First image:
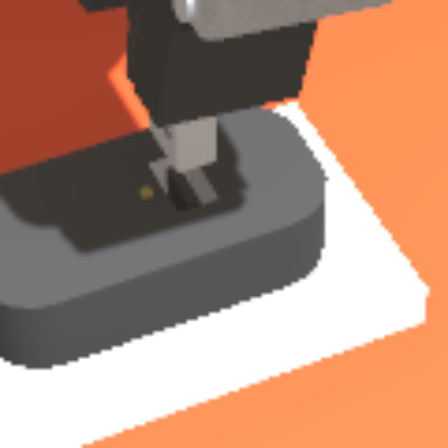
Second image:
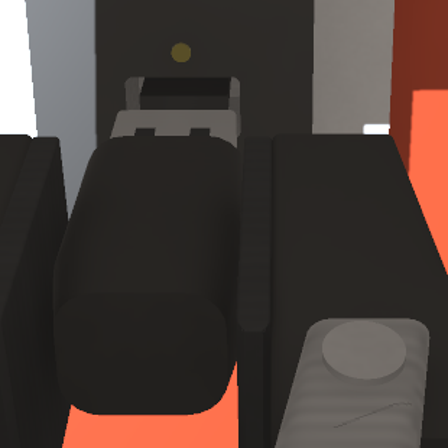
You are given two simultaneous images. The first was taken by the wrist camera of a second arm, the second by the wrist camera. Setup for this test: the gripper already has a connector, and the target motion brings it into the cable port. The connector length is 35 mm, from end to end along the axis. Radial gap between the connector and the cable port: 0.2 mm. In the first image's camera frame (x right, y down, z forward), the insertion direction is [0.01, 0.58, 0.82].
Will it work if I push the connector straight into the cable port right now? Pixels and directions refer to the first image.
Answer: Yes. It's lined up and straight, so guide it straight in.
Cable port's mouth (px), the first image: (183, 181)
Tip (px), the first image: (182, 143)
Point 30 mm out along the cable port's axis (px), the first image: (177, 24)
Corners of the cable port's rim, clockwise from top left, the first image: (148, 163), (188, 150), (219, 199), (178, 212)
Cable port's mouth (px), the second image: (183, 108)
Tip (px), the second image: (177, 140)
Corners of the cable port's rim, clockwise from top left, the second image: (124, 77), (239, 77), (240, 138), (128, 138)
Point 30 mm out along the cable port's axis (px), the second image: (156, 258)
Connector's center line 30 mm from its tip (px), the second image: (148, 314)
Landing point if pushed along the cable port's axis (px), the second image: (183, 109)
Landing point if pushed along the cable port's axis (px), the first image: (184, 181)
